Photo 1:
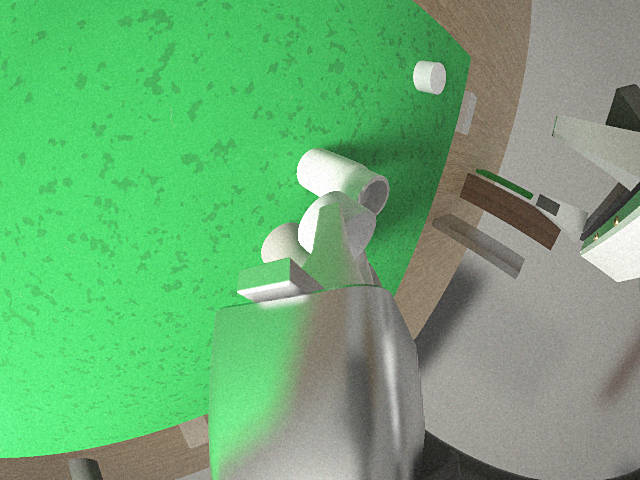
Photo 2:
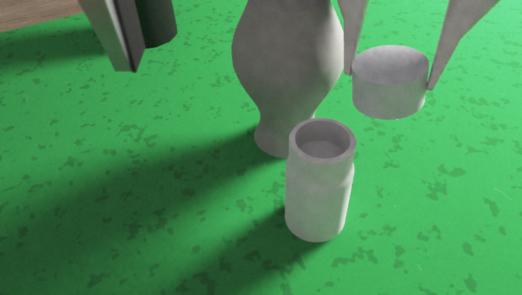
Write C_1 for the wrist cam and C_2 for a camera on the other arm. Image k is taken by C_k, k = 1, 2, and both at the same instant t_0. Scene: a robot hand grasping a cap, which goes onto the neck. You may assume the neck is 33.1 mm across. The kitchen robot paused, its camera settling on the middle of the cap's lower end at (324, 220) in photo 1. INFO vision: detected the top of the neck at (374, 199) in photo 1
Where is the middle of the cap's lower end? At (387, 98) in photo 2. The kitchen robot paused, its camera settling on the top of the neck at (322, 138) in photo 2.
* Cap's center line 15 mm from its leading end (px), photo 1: (343, 235)
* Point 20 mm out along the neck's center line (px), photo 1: (397, 212)
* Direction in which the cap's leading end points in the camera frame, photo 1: [-0.65, -0.56, 0.51]
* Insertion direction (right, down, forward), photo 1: [-0.61, -0.49, 0.62]
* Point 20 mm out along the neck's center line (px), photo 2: (325, 107)
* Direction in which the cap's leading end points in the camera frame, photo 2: [0.16, 0.73, 0.66]
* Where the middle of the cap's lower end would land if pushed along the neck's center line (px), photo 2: (386, 103)
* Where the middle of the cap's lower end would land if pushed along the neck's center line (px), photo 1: (320, 217)
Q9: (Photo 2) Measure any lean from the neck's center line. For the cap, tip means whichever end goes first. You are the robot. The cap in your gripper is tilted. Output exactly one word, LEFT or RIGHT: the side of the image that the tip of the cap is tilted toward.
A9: RIGHT
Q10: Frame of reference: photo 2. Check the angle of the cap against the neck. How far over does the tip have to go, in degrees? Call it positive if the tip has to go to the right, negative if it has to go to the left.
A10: -8°
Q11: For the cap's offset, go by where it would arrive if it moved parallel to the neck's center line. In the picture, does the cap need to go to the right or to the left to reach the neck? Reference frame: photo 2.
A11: It needs to go to the left.
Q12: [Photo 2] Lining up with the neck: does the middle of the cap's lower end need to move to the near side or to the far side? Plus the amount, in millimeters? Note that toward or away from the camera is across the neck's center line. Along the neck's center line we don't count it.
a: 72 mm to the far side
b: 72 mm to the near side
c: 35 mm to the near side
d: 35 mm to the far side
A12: c
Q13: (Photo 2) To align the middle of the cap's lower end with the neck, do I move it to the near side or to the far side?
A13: Near side
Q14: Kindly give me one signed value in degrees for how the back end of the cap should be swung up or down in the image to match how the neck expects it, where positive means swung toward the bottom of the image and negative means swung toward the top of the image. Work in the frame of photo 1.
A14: -3°
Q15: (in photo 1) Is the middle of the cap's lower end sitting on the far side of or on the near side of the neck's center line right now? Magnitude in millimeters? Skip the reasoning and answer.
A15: 36 mm to the near side
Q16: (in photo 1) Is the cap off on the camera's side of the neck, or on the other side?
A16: the camera's side
